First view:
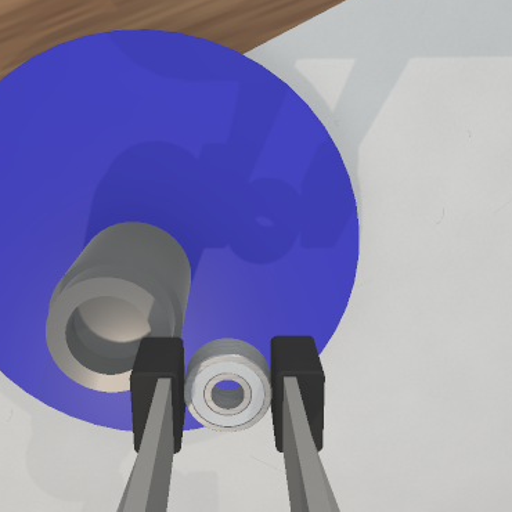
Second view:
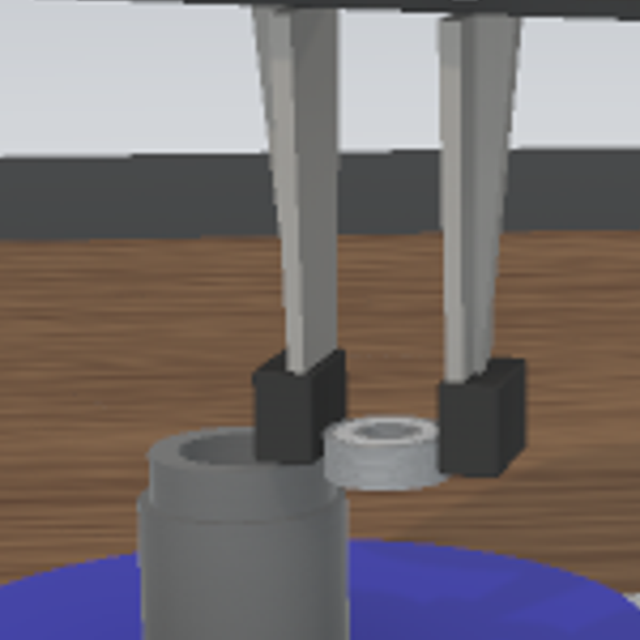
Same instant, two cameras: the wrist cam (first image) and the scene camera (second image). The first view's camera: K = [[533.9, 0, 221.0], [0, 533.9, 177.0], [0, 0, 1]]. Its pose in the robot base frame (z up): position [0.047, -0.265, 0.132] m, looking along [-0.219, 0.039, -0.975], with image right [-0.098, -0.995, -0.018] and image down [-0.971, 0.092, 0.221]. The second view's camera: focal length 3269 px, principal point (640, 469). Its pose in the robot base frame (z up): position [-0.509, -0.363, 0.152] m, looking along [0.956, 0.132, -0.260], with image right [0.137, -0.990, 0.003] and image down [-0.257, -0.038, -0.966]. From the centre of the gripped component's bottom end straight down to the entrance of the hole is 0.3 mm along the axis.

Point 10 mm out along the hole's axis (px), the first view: (98, 359)
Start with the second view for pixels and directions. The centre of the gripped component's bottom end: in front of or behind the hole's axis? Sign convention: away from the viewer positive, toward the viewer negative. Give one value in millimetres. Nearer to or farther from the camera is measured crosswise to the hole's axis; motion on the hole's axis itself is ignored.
-18.7
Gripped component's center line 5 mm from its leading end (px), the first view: (227, 389)
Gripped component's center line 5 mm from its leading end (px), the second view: (387, 442)
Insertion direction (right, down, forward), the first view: [0.02, -0.22, 0.98]
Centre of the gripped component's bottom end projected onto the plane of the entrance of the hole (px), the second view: (387, 476)
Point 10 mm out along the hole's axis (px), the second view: (239, 388)
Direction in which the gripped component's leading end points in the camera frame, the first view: [0.02, -0.22, 0.98]
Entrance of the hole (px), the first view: (108, 336)
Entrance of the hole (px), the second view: (240, 449)
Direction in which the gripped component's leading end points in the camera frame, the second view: [0.00, 0.97, 0.26]
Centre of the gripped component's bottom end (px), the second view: (387, 473)
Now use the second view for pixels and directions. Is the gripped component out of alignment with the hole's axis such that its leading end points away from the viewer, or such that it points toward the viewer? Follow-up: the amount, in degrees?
0°
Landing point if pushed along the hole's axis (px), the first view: (227, 375)
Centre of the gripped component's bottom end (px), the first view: (227, 376)
